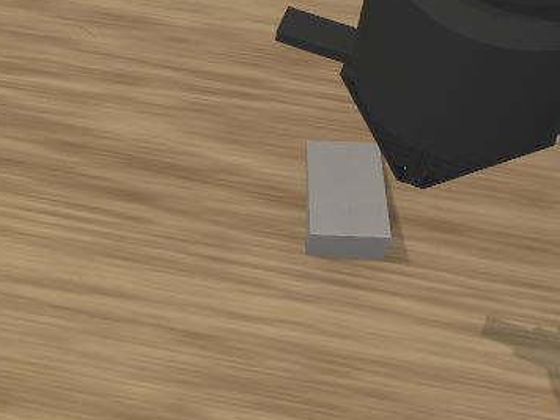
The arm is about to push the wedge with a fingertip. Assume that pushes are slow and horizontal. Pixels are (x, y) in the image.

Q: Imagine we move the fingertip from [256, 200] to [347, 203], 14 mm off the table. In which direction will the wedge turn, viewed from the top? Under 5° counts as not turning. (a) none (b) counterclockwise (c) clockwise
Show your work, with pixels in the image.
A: In the image, it goes mostly right.
The center of mass is at [345, 206].
The push's line passes through the center of mass.
Pushing right, through the center of mass, slides it with almost no turn.
Answer: a
